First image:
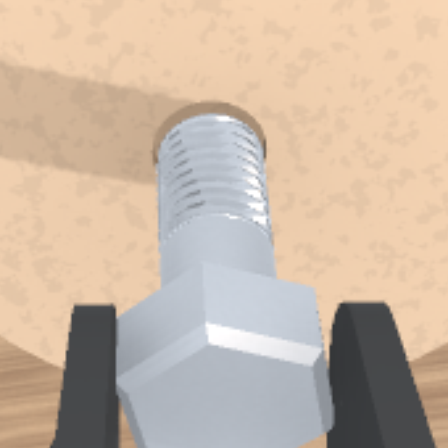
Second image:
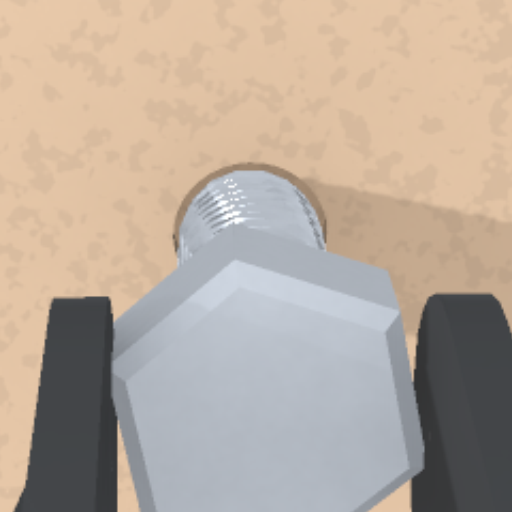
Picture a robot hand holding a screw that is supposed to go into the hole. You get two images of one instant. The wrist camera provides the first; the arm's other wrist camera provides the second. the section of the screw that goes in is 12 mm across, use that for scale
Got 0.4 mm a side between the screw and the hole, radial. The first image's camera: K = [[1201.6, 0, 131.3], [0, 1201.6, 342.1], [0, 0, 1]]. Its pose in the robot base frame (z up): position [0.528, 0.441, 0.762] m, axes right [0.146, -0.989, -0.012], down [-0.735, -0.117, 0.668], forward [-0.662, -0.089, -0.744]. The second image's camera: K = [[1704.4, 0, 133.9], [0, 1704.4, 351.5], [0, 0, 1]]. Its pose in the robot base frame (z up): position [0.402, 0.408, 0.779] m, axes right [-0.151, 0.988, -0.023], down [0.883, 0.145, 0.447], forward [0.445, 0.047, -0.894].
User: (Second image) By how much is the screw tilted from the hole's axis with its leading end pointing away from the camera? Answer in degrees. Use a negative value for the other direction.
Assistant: 5
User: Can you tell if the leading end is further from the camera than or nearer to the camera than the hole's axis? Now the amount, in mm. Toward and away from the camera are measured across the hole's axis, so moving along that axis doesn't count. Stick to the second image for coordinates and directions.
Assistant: 0 mm
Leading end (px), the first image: (209, 154)
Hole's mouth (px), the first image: (209, 151)
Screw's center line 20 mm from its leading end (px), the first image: (218, 277)
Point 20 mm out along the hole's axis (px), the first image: (216, 261)
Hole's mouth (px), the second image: (249, 234)
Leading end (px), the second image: (249, 236)
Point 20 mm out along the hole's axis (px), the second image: (260, 340)
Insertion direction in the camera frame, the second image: [0.02, -0.45, 0.89]
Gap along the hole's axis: 1 mm
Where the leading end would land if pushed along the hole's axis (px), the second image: (249, 234)
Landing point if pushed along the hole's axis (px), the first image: (209, 151)
